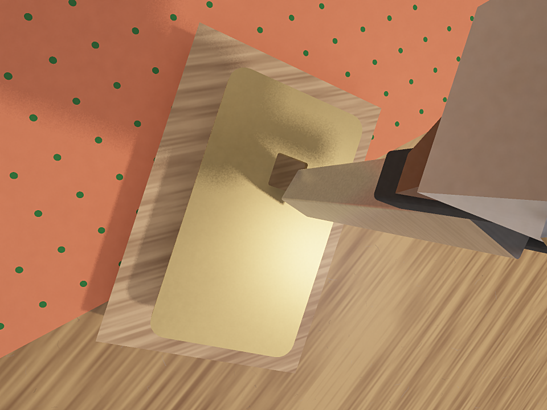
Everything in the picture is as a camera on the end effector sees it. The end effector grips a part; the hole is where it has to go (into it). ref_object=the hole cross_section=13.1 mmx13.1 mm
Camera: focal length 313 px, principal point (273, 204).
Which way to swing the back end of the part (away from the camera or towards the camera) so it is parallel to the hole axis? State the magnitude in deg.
3° towards
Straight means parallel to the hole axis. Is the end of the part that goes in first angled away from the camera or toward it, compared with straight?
toward
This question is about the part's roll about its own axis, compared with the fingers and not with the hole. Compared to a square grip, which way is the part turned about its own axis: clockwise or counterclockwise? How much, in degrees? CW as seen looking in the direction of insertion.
15° clockwise
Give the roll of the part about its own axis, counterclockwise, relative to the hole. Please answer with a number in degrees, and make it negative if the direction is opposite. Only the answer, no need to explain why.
-15
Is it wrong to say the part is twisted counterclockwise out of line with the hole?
Yes
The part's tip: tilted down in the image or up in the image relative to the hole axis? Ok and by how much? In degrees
2° down
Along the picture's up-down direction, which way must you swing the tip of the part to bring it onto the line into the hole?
Upward
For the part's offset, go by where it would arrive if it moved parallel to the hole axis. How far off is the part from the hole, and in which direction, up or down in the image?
6.8 mm down
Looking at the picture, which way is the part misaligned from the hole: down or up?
Down
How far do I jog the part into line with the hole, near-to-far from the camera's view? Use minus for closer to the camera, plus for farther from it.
-2.2 mm
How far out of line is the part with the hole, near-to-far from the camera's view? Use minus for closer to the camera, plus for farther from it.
+2.2 mm
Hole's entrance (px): (288, 174)
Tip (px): (303, 193)
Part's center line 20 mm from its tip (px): (332, 194)
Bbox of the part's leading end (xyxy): [280, 168, 325, 217]
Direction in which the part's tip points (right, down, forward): [-0.33, -0.05, 0.94]
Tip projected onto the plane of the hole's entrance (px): (292, 191)
